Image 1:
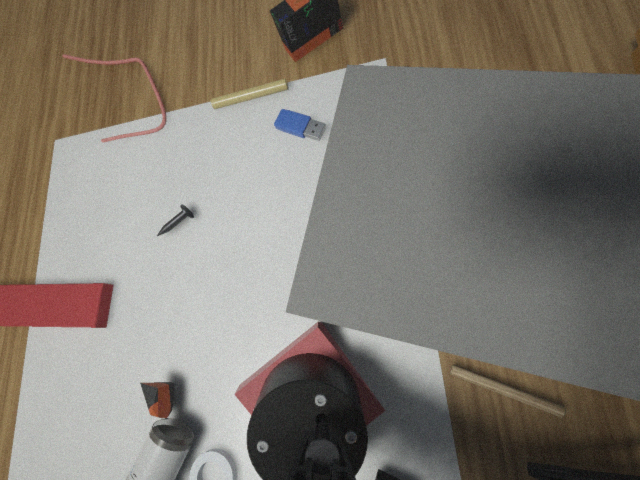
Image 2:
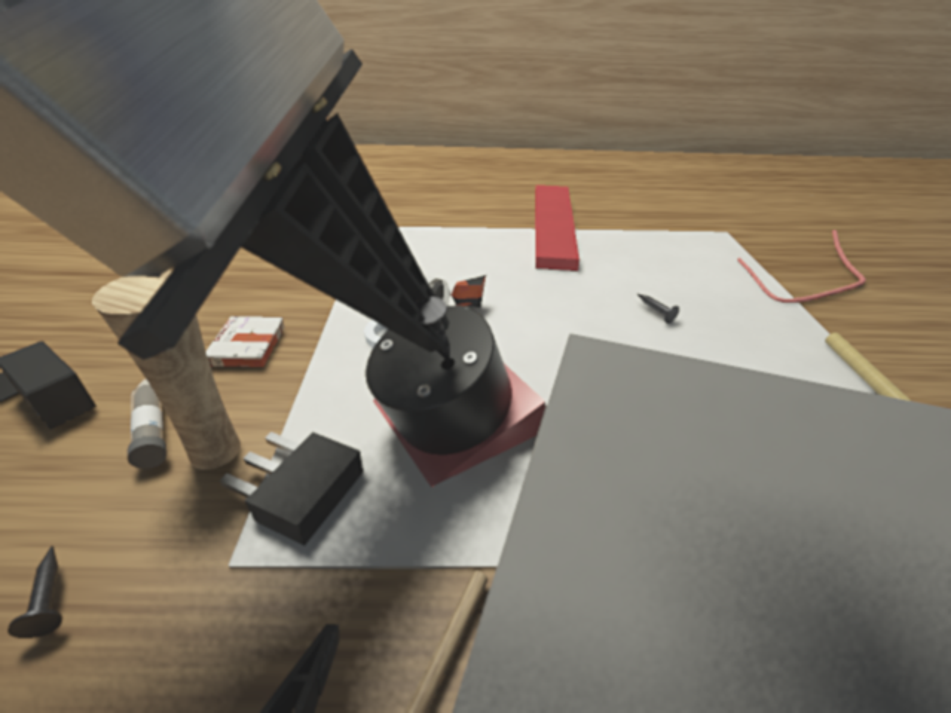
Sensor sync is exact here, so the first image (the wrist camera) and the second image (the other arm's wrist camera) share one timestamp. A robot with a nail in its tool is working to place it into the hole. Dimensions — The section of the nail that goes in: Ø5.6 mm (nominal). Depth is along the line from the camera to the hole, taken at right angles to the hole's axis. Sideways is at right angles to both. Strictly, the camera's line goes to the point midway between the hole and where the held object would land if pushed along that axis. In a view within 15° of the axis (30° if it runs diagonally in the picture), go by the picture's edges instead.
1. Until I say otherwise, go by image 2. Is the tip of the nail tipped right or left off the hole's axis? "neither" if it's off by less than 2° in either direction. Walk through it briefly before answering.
Tip at (448, 361)
20 mm back along its center line: (435, 326)
If it were straight, that would be at (431, 326)
The difference has a component of 3.5 px right
At about 2.81 px/mm, that's 3.5 / 2.81 = 1.2 mm
Its rear end leans asin(1.2 / 20) = 3° that way, so its tip points left
=> Left

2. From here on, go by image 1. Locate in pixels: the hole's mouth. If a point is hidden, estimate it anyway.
(322, 419)

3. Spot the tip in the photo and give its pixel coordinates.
(322, 419)

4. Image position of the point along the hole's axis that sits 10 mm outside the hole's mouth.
(322, 433)

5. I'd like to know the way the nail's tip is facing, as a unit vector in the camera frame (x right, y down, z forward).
[0.01, 0.05, 1.00]

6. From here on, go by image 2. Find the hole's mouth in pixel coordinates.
(447, 363)

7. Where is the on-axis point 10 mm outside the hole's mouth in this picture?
(439, 347)

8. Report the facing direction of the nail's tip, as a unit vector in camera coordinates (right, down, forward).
[0.20, 0.64, 0.75]

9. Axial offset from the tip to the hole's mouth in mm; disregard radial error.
1.1 mm

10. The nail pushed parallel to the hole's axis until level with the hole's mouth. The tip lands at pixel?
(449, 363)

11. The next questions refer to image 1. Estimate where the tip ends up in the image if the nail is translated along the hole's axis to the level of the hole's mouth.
(322, 418)
